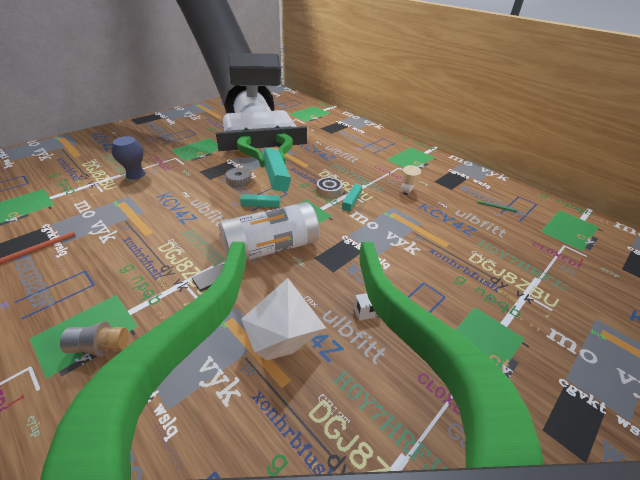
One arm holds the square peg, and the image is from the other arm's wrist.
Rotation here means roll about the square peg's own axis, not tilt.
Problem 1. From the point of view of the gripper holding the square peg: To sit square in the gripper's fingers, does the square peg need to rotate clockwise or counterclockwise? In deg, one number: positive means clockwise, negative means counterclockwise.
17
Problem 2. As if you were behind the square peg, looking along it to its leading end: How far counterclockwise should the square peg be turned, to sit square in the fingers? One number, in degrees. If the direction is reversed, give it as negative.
-17
